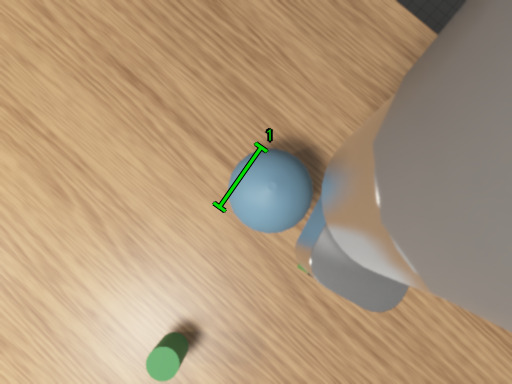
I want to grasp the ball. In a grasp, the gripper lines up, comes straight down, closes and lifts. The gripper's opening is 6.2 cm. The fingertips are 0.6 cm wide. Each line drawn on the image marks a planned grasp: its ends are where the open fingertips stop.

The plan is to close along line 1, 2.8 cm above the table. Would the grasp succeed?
No.
